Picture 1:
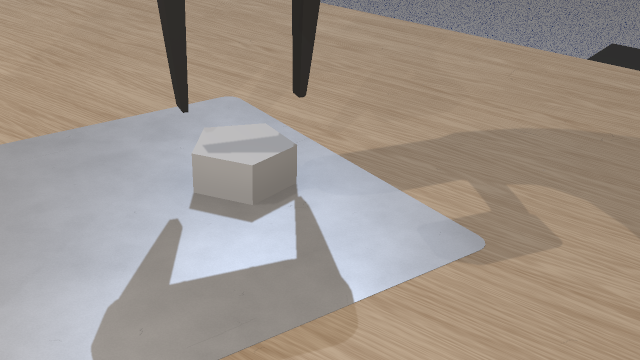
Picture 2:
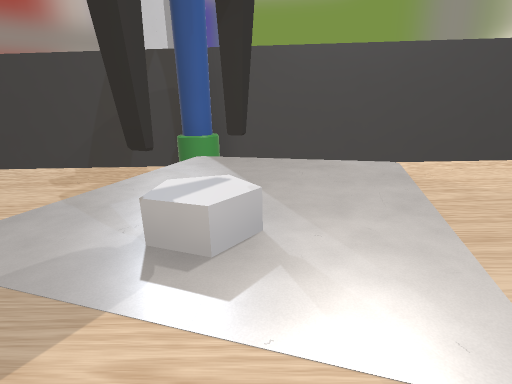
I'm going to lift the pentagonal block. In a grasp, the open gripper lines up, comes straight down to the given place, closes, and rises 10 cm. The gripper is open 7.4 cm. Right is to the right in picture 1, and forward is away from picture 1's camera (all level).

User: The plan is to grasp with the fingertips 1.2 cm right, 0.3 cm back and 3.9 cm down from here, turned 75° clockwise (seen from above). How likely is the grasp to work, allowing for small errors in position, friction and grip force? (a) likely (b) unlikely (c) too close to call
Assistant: b
